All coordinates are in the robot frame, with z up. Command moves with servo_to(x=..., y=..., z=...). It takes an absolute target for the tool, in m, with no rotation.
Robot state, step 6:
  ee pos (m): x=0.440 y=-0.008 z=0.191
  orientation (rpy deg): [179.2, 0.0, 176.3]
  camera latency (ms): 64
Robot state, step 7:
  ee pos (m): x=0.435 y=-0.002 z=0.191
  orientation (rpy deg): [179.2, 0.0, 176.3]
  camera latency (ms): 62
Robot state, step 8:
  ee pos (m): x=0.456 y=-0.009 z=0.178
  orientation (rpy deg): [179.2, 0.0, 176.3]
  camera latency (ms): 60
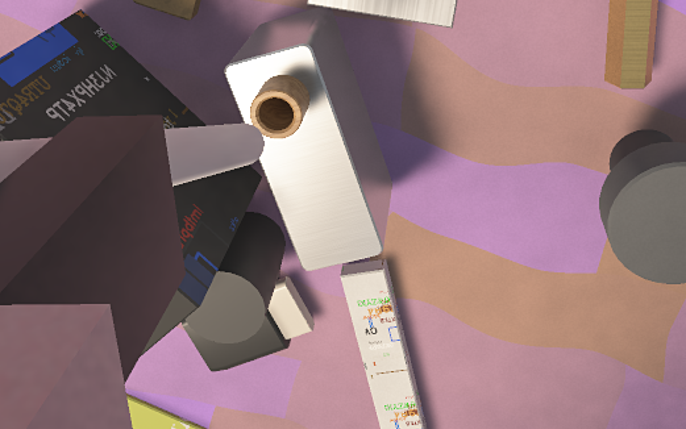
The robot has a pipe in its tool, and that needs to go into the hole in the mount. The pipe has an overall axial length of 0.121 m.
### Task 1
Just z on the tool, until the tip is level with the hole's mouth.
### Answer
servo_to(x=0.456, y=-0.009, z=0.141)
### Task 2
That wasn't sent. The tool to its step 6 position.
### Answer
servo_to(x=0.440, y=-0.008, z=0.191)
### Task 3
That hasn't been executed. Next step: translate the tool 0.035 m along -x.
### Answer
servo_to(x=0.421, y=-0.009, z=0.178)
